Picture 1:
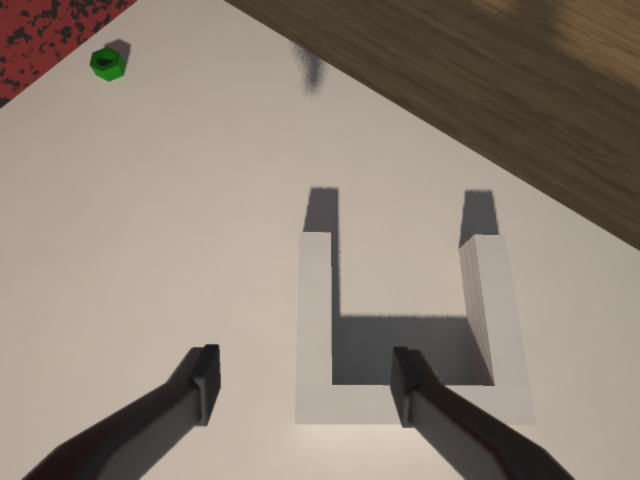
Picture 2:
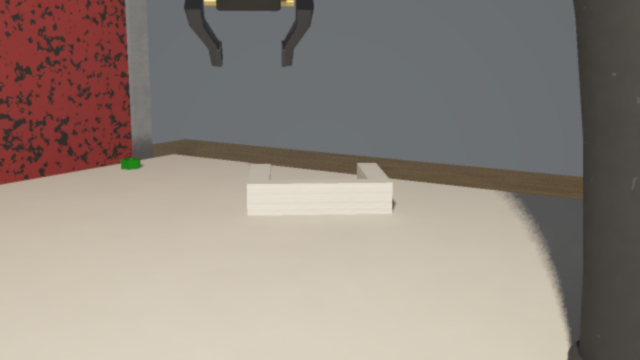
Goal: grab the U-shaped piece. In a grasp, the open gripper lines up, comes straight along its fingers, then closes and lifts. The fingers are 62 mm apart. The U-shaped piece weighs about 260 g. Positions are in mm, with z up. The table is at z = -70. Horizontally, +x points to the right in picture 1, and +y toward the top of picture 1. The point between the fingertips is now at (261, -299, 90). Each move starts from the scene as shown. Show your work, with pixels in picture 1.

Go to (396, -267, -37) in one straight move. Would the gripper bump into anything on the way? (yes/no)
Path of the gripper's tip: (306, 366) to (501, 329)
Height above the table: 160 mm to 33 mm
Nothing is in the way.
Answer: no

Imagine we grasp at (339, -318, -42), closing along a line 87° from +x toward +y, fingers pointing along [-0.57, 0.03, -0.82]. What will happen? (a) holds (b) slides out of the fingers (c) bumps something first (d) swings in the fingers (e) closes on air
Open fingertips: (426, 461) and (422, 359)
Their height above the table: 28 mm
Way in: clear.
The fingers overlap it by 12 mm from their tips.
Width at the pads: 23 mm
Once gripped, the pads press on it head-on.
Weight: about 260 g
Center of mass: (405, 347)
The pads can hold that.
Answer: a
